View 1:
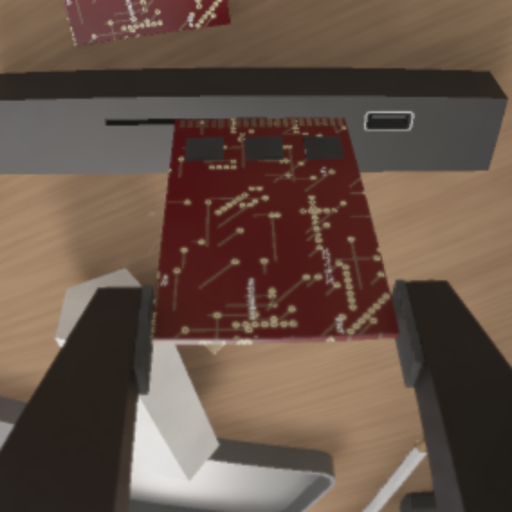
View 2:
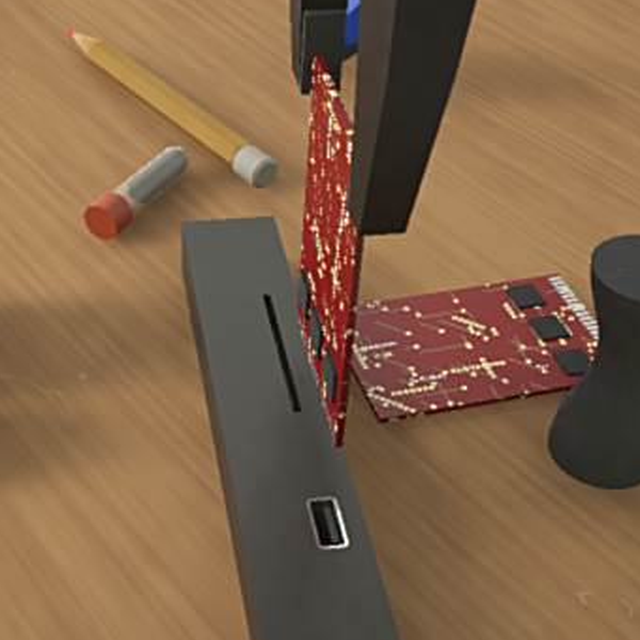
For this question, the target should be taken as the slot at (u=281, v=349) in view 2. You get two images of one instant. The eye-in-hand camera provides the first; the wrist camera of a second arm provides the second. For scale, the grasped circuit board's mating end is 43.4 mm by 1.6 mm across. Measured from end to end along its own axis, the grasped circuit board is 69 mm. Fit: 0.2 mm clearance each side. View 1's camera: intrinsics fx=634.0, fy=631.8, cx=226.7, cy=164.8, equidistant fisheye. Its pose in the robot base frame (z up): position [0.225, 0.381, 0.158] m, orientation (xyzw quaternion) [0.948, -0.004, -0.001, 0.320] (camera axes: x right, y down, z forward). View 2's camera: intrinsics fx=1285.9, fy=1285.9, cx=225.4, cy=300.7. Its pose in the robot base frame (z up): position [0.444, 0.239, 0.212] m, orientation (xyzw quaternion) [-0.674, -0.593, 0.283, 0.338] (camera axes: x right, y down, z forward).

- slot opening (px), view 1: (185, 121)
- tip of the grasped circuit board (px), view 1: (260, 120)
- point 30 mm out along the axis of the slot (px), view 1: (178, 193)
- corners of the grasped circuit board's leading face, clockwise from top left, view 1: (176, 119), (343, 117), (343, 122), (176, 124)
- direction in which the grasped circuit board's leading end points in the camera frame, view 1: [0.00, -0.61, 0.80]
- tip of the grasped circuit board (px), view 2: (318, 380)
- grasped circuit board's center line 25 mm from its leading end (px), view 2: (325, 291)
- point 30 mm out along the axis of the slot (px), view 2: (287, 247)
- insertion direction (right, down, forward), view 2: [-0.02, 0.79, 0.61]
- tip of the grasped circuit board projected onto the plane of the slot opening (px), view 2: (316, 403)
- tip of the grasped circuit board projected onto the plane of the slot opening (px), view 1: (259, 106)
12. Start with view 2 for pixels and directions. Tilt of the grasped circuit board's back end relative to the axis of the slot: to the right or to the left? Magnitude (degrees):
0°
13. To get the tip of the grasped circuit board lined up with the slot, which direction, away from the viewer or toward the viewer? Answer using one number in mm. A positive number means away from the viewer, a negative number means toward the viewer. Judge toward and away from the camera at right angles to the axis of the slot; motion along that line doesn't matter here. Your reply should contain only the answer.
18
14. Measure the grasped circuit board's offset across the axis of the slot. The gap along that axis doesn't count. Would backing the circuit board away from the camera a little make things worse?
No
